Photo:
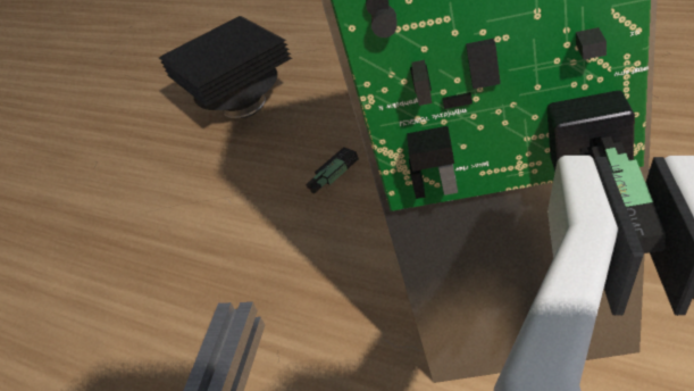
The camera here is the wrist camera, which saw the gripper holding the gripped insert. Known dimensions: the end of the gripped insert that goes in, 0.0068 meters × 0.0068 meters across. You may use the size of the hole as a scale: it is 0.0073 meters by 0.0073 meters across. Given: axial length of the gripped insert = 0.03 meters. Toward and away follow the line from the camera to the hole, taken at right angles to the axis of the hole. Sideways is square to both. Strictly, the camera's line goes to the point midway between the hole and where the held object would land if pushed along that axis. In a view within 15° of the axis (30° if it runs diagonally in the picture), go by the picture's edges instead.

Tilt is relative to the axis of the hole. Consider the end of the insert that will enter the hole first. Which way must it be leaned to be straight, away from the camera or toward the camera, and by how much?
Away from the camera, 2°
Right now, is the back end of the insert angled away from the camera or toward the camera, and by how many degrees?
Away from the camera, 2 degrees
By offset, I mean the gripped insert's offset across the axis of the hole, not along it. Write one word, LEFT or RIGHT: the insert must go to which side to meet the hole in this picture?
LEFT
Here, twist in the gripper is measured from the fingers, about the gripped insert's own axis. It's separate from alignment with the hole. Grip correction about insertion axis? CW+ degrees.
+14°
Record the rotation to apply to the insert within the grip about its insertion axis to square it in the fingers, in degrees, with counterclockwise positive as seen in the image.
-14°
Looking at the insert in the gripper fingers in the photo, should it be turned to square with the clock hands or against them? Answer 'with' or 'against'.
with
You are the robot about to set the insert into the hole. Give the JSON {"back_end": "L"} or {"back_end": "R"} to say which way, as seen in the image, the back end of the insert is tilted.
{"back_end": "L"}
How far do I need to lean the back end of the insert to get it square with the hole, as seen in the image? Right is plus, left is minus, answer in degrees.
3°
